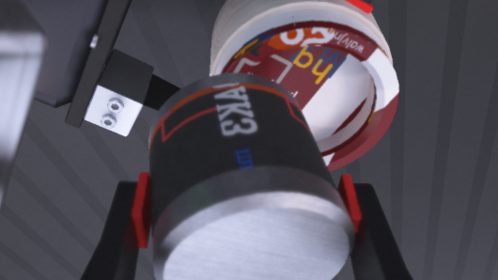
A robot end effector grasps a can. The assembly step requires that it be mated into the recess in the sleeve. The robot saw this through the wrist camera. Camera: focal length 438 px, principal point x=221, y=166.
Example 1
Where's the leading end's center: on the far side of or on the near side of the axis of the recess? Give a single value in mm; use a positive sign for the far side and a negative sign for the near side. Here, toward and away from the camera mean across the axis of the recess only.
-6.8
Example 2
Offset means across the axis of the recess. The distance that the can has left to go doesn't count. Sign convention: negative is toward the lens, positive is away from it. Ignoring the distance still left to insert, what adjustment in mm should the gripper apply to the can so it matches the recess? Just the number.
6.8
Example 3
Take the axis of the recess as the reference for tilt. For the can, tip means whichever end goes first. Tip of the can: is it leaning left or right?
Left.
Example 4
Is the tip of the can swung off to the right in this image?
No.
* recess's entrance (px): x=304, y=113
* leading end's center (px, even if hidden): x=226, y=135
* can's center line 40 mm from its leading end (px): x=253, y=249
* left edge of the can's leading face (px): x=158, y=150
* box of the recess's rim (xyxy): [232, 49, 377, 164]
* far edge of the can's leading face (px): x=235, y=182
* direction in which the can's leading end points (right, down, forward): [-0.14, -0.69, 0.71]
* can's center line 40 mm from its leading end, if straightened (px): x=226, y=251
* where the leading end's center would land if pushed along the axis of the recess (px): x=226, y=105
